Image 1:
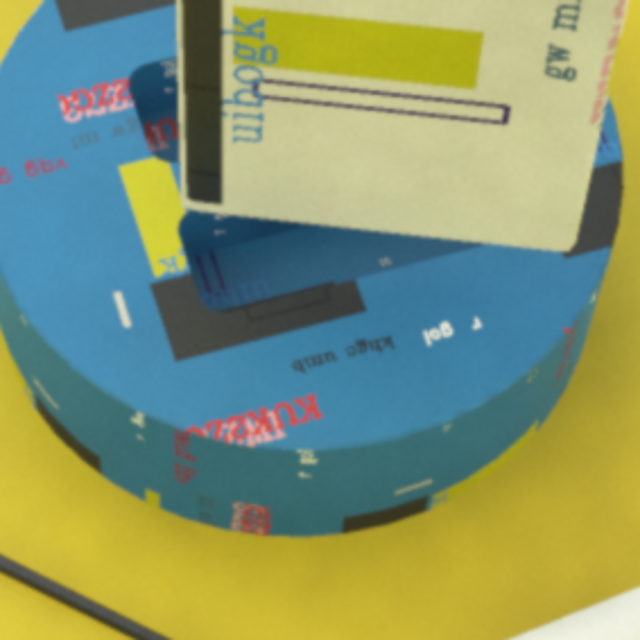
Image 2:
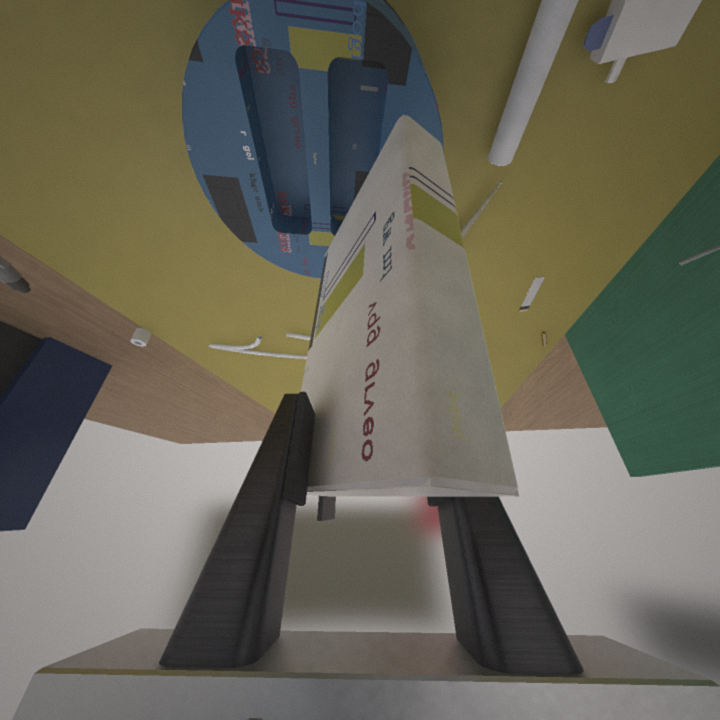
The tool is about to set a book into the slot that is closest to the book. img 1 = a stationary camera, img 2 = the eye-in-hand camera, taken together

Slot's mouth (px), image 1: (375, 217)
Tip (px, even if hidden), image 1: (382, 188)
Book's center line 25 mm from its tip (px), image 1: (389, 114)
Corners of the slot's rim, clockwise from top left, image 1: (171, 214), (537, 119), (579, 220), (206, 318)
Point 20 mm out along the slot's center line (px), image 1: (381, 166)
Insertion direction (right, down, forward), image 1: [0.01, 0.40, 0.92]
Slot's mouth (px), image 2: (353, 171)
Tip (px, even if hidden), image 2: (372, 211)
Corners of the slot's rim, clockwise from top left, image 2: (327, 55), (390, 63), (368, 239), (330, 236)
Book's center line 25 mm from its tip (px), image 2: (370, 243)
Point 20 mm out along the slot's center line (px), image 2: (352, 191)
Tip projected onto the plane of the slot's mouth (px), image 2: (371, 180)
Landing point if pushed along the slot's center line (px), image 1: (372, 263)
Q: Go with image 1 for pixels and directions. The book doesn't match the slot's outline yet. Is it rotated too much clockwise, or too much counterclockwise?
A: It's rotated too much clockwise.
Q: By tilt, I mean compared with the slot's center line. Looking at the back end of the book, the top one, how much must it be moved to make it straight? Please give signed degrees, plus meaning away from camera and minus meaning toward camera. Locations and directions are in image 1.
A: -2°
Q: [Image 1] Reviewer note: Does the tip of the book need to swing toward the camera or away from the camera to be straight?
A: The tip needs to swing 2° away from the camera.
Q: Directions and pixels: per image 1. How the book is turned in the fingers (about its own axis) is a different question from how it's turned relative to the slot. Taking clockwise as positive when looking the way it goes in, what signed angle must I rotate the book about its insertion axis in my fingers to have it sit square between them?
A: -31°
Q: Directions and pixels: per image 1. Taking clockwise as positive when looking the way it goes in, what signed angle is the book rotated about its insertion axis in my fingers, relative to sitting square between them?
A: 31°
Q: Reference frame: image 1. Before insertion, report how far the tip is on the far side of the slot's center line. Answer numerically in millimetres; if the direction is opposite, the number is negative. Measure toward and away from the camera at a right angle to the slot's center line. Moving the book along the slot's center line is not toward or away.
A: -11.4
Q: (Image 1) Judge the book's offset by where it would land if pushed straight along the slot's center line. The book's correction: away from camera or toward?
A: Away from the camera.
